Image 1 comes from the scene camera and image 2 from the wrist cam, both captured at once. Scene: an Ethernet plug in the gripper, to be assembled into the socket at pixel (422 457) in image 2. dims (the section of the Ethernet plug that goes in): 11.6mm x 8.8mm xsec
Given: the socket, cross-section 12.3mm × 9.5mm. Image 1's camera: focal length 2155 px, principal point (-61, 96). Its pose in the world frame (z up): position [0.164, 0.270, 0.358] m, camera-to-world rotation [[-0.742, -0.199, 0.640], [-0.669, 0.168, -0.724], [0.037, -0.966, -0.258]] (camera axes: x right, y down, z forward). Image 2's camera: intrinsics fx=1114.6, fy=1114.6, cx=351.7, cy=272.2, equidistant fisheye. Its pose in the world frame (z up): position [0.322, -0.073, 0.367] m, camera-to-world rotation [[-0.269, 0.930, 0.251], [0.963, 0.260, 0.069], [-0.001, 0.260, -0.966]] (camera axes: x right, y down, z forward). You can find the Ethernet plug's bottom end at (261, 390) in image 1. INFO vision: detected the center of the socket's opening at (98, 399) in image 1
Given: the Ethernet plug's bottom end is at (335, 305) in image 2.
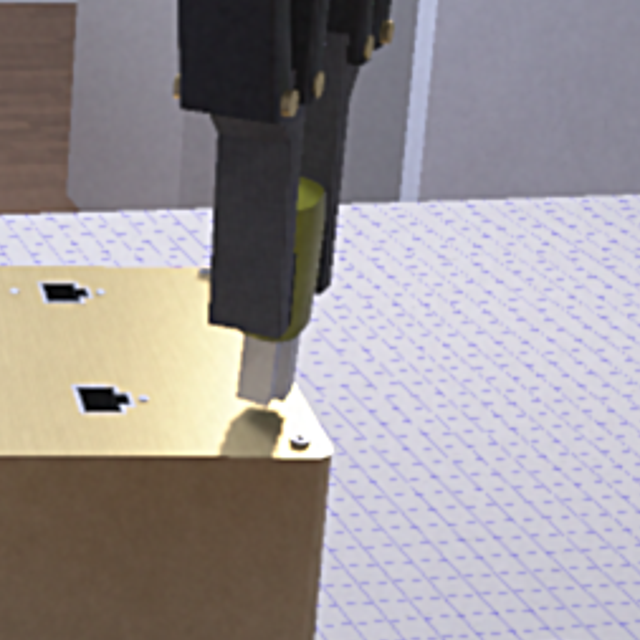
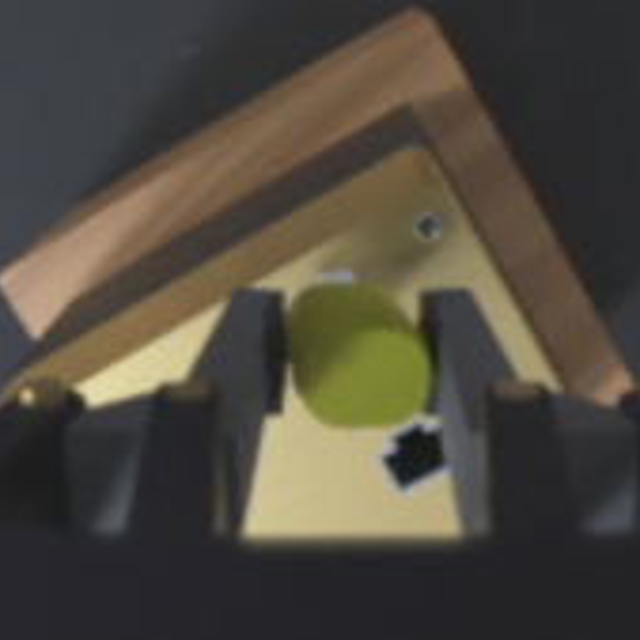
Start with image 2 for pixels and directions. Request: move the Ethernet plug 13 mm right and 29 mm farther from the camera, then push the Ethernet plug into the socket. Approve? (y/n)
No. Swing the Ethernet plug's tail end 6° left and 4° farther from the camera, pivoting on its leading end. Turn it 30° counterclockwise, as seen from its tail end. Then make that move, and push it straight in.

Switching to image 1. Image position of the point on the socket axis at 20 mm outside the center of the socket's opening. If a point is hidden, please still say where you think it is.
(104, 301)

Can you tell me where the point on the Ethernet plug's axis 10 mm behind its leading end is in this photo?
(267, 344)

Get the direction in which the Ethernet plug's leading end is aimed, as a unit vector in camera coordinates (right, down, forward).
[-0.06, 0.92, 0.38]

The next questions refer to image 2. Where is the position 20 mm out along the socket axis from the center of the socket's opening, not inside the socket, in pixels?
(429, 511)

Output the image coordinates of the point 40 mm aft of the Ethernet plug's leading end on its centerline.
(363, 375)

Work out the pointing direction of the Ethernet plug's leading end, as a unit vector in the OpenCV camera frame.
[-0.10, -0.19, 0.98]

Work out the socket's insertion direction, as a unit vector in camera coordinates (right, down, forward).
[0.00, -0.26, 0.97]

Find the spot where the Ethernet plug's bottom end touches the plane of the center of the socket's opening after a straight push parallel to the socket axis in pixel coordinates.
(335, 300)

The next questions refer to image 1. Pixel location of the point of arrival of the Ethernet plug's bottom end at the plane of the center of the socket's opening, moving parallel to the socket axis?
(260, 403)
